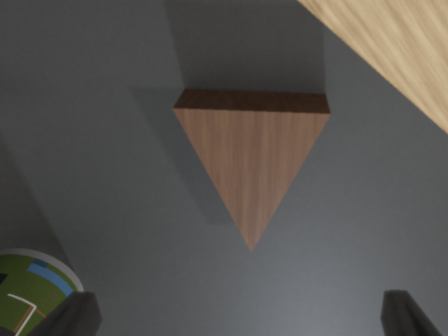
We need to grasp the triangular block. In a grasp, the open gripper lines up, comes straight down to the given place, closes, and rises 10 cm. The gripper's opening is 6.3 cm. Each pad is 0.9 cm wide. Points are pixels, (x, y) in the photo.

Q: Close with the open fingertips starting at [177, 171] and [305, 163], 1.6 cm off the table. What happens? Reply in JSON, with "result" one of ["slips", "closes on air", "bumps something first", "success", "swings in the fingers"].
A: {"result": "success"}
